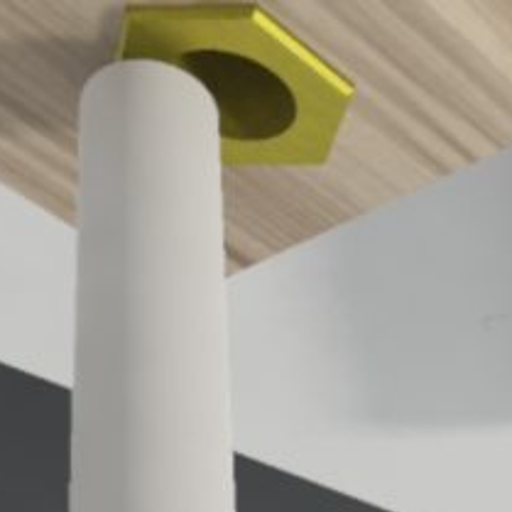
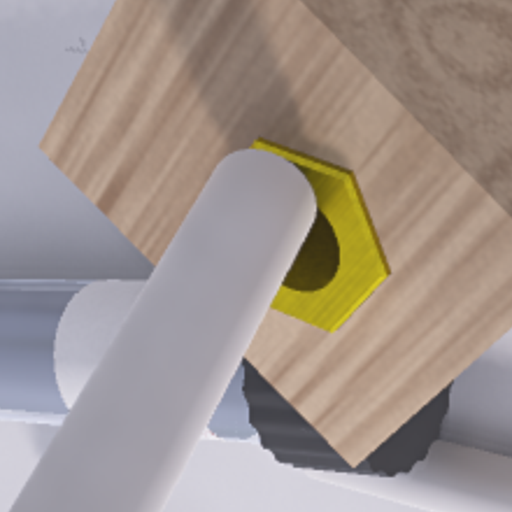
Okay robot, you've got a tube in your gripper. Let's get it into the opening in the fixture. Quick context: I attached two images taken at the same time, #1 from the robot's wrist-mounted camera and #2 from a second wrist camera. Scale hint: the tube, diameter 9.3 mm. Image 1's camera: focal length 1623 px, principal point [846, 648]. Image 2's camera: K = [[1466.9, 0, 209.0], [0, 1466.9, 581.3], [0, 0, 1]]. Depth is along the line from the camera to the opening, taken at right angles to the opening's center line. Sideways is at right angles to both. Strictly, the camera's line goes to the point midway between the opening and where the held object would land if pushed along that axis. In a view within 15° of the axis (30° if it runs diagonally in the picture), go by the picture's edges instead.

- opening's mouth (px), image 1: [229, 96]
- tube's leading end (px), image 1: [150, 113]
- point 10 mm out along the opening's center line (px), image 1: [209, 205]
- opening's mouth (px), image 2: [292, 242]
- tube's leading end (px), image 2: [263, 197]
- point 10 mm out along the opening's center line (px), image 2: [227, 297]
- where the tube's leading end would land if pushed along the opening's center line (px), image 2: [278, 184]
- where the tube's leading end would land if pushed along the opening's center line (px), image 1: [155, 88]
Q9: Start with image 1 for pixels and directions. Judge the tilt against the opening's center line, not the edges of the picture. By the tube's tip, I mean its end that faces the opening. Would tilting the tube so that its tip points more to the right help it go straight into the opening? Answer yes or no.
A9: yes
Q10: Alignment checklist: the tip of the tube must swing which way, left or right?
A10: right
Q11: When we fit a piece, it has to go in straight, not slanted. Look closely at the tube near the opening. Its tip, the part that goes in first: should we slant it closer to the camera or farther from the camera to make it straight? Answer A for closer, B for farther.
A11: A
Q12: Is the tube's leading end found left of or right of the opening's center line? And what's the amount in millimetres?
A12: 5 mm left
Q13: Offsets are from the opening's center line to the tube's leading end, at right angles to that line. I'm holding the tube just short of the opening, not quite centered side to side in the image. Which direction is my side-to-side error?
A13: Leftward.
